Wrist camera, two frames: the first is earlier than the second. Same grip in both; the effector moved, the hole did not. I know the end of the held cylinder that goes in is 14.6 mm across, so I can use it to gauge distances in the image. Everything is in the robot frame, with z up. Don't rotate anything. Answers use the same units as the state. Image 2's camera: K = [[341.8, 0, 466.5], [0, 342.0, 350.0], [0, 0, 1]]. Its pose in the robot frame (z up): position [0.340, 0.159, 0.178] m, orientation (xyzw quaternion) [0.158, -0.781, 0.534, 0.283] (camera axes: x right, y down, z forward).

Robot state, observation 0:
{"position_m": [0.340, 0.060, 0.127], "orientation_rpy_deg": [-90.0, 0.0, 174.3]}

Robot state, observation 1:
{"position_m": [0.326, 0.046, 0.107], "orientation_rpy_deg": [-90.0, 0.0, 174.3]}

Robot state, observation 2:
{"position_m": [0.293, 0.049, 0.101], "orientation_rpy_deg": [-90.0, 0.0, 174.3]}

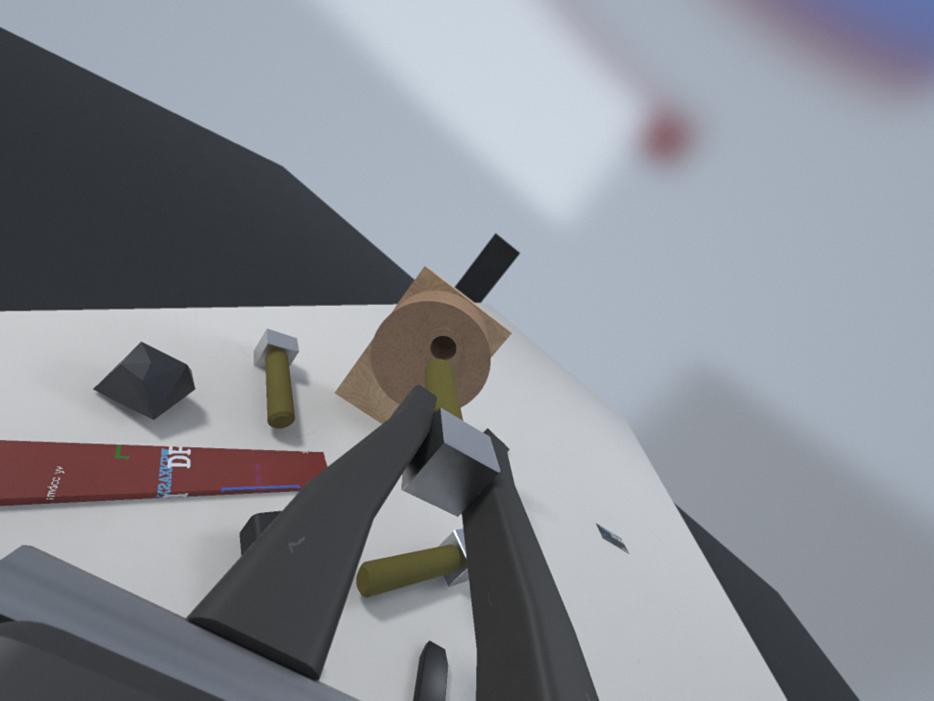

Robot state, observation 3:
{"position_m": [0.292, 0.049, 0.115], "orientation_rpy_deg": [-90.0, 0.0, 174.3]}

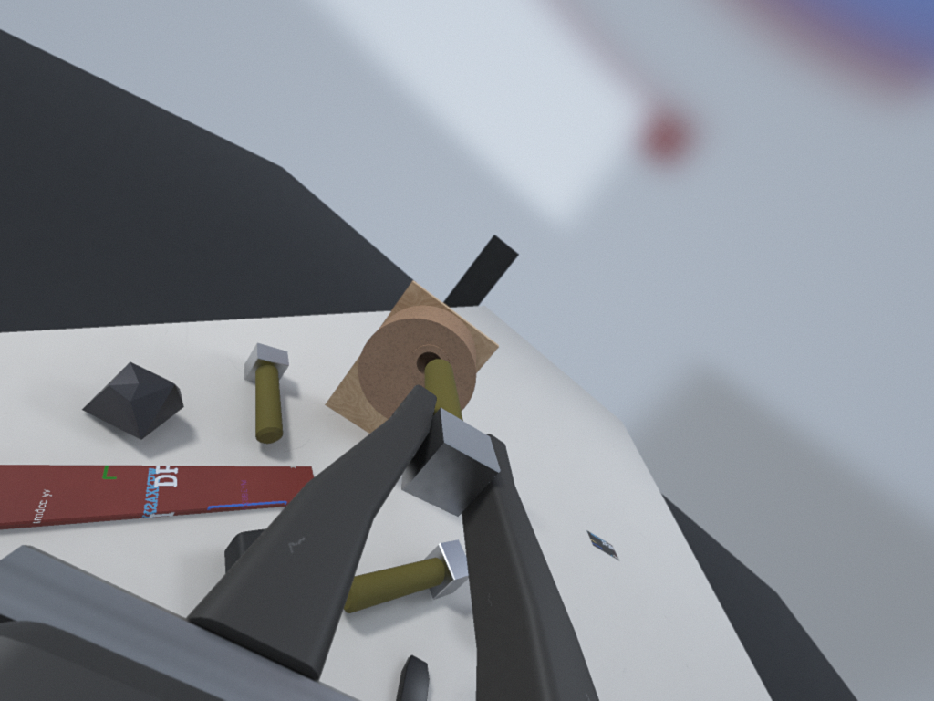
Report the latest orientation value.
[-90.0, 0.0, 174.3]
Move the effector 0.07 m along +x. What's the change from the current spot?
[0.070, 0.000, 0.000]
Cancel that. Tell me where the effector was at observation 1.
[0.326, 0.046, 0.107]
